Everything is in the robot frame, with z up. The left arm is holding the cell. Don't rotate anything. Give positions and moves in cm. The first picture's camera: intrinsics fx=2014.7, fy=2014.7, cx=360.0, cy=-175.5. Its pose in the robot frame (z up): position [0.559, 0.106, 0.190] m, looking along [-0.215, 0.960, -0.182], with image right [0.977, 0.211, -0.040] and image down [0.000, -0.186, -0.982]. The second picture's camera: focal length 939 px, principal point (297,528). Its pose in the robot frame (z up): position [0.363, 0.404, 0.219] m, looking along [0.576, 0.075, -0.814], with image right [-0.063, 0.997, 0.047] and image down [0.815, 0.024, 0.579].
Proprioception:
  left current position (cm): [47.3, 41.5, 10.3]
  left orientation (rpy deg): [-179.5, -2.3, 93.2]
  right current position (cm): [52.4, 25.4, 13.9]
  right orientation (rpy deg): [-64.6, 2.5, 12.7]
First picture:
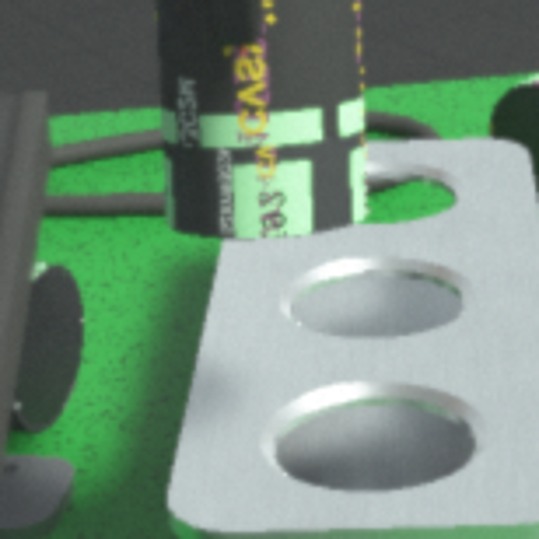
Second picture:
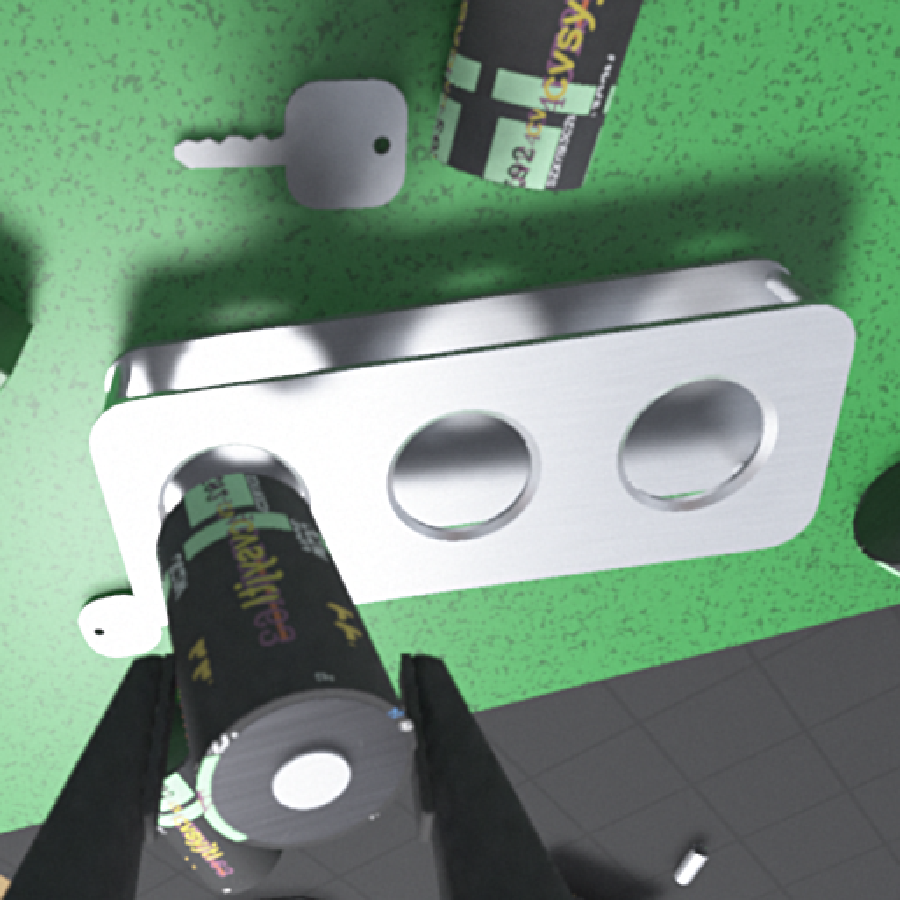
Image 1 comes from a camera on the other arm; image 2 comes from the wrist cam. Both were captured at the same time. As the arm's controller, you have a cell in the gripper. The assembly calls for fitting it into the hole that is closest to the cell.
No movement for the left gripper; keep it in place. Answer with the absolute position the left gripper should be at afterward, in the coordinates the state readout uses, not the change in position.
[47.3, 41.5, 10.3]
